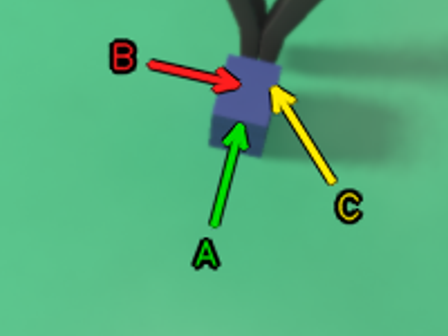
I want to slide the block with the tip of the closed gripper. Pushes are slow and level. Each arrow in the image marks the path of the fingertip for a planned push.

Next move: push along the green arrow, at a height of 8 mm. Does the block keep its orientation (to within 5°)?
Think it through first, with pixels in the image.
The push goes from [214, 224] to [239, 127].
In the image, it goes mostly up.
The center of mass is at [244, 106]. Projected to the push's height, it's at [243, 113].
The push's line passes through the center of mass.
Pushing up, through the center of mass, slides it with almost no turn.
Answer: Yes
